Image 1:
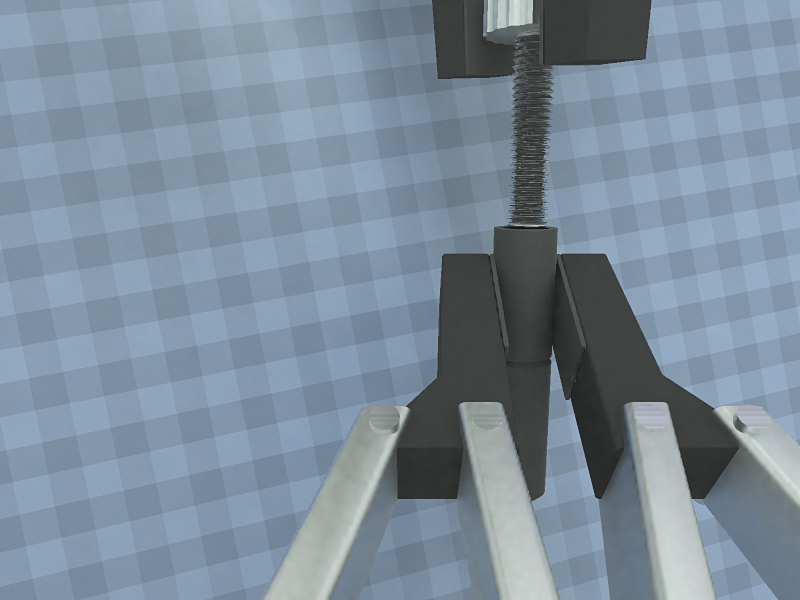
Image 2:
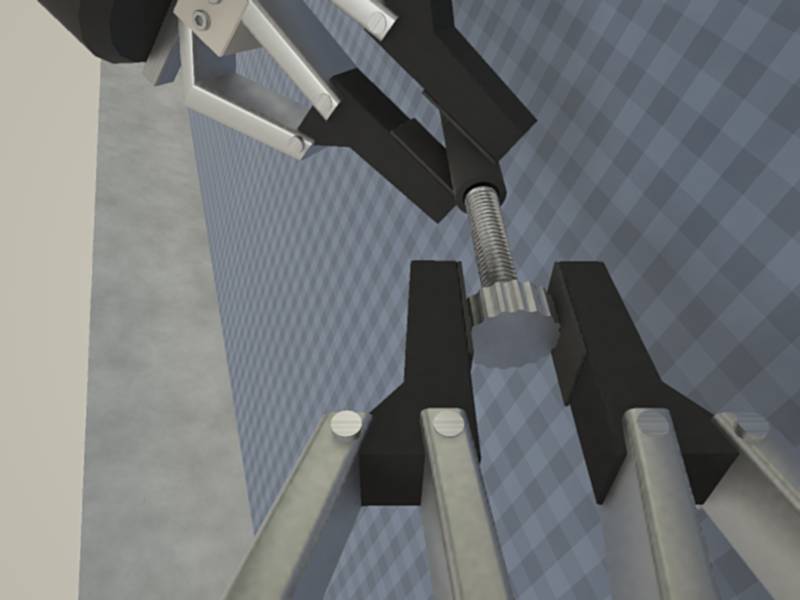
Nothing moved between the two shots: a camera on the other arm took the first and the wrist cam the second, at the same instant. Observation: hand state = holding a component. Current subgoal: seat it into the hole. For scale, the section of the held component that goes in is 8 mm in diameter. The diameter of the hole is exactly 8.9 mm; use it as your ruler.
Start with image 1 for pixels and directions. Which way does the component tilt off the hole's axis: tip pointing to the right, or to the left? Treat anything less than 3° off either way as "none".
none
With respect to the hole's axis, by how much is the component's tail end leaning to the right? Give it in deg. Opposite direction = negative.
0
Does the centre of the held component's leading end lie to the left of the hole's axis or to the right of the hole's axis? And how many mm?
0.3 mm right
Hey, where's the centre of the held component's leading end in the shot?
(527, 225)
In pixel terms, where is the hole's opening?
(525, 227)
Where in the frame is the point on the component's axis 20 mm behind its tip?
(531, 120)
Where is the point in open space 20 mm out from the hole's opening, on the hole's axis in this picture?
(529, 122)
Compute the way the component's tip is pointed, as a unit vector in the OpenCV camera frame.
[0.00, 0.98, 0.20]
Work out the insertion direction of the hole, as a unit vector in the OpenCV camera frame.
[0.00, 0.98, 0.19]
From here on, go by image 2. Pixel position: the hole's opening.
(481, 196)
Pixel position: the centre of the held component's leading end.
(481, 198)
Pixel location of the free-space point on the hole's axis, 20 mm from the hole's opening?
(494, 255)
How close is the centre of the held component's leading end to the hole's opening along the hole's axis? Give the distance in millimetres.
0.4 mm
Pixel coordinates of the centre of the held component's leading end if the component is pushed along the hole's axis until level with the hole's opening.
(480, 197)
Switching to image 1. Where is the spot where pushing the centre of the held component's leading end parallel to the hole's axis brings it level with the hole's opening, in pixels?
(527, 227)
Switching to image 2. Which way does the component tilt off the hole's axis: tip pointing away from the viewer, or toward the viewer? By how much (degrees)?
0°
